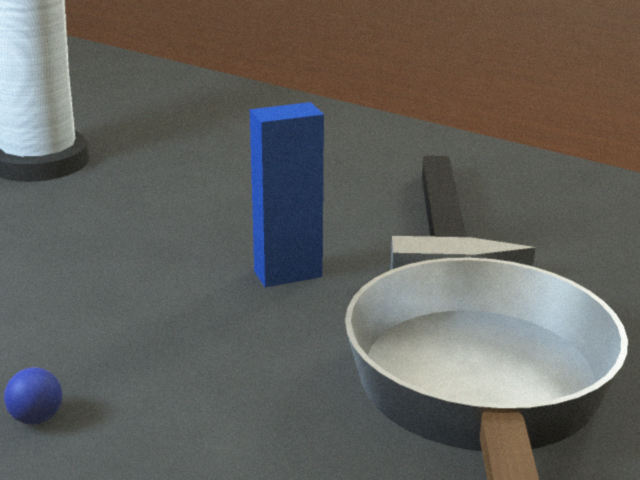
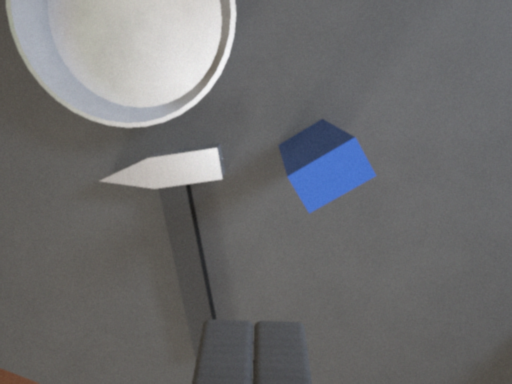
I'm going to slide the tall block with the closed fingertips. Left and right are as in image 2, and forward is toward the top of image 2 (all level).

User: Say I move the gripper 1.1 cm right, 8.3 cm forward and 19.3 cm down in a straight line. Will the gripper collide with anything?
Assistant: No
